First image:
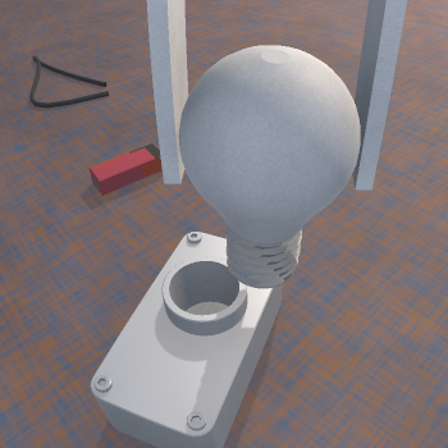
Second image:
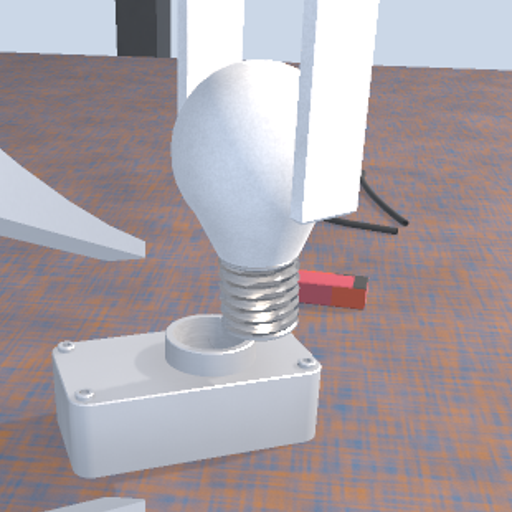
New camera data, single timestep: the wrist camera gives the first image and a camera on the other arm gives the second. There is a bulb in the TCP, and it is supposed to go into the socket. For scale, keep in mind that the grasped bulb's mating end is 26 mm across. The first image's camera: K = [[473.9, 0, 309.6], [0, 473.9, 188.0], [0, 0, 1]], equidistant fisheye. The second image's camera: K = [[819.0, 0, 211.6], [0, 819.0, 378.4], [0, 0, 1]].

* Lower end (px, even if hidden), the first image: [262, 261]
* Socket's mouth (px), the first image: [204, 286]
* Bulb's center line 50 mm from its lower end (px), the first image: [268, 154]
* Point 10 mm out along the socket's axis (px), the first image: [201, 268]
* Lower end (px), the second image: [259, 323]
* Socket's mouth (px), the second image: [210, 332]
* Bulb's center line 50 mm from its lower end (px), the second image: [257, 174]
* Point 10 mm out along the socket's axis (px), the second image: [211, 306]
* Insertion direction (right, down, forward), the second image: [-0.02, 0.88, 0.48]
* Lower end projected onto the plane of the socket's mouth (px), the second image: [258, 352]
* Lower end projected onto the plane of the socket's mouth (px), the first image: [262, 280]

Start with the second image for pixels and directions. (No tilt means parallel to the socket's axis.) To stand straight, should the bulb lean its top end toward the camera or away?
away

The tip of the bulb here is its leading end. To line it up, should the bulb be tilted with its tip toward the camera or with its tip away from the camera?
Tilt it 4.4° with its tip toward the camera.

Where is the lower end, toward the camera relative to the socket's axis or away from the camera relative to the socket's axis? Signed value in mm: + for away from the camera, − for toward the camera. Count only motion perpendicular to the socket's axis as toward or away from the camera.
-14

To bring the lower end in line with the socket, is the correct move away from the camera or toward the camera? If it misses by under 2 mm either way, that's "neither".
Away

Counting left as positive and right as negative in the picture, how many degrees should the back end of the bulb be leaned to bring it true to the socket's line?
-3.4°

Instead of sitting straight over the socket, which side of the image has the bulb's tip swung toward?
Right

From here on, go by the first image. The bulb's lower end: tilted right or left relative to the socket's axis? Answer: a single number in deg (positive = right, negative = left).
-0.7
